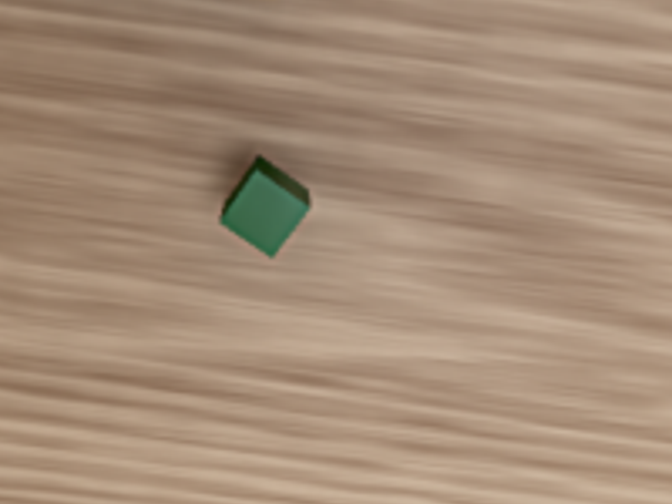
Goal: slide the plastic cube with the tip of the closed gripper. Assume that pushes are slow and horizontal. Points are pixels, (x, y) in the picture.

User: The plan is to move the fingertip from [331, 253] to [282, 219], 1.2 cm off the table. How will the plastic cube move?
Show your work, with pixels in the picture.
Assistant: In the picture, it goes mostly left.
The center of mass is at [265, 205].
The push's line passes through the center of mass.
Pushing left, through the center of mass, slides it with almost no turn.
Answer: It slides along with almost no turn.
